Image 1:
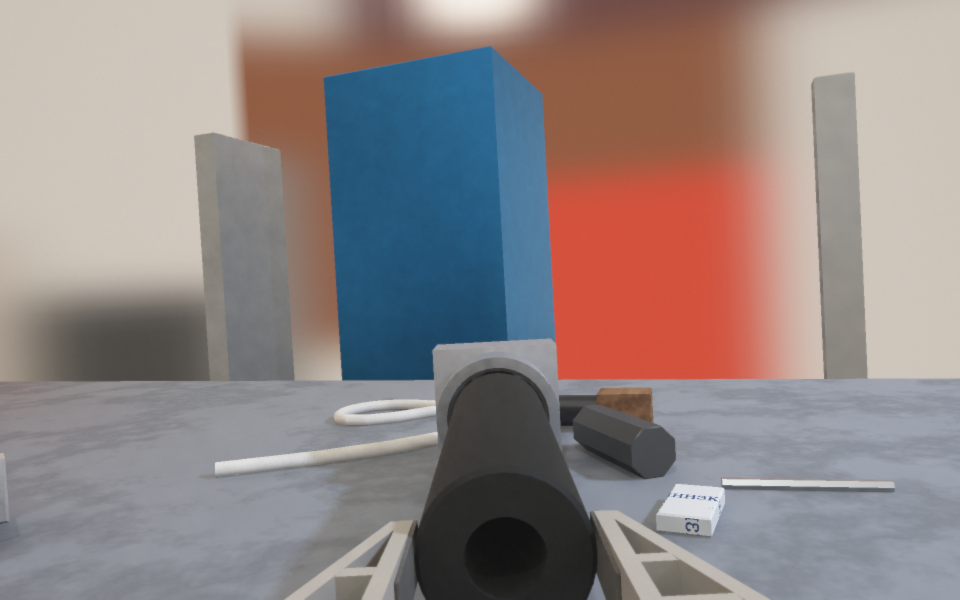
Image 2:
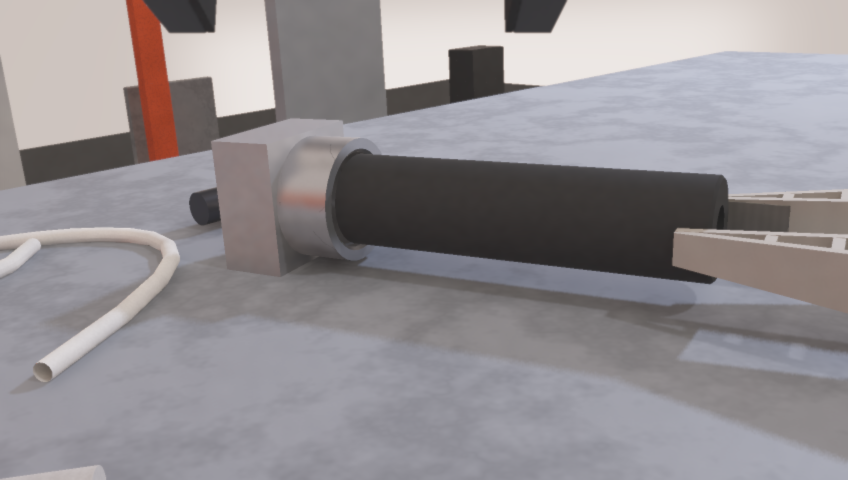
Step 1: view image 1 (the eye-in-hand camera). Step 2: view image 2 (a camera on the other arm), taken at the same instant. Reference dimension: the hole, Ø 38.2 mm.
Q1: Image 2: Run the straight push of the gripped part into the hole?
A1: Yes. It's lined up and straight, so slide it straight in.
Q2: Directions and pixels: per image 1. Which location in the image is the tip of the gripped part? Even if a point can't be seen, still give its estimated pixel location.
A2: [498, 418]
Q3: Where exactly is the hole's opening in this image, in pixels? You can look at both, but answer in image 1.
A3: [498, 419]
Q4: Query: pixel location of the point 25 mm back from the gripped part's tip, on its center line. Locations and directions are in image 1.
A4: [499, 431]
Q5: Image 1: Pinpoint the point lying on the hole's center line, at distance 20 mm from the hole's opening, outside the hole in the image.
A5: [498, 429]
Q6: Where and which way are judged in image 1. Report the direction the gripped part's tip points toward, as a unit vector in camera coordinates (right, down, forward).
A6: [0.02, -0.02, 1.00]
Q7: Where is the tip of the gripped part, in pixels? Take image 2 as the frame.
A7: [359, 198]
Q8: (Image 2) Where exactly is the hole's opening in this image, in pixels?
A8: [359, 199]
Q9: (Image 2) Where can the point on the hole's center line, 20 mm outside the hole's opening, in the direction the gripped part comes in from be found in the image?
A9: [403, 203]
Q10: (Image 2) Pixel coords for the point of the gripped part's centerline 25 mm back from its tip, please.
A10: [414, 203]
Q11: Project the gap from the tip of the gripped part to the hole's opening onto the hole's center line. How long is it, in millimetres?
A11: 0 mm
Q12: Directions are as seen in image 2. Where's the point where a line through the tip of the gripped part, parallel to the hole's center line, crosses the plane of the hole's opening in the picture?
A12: [359, 198]
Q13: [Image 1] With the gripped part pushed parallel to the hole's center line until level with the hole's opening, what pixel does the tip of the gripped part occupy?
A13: [498, 418]
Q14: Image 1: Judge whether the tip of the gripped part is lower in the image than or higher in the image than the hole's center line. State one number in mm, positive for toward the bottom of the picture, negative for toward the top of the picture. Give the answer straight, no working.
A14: 0
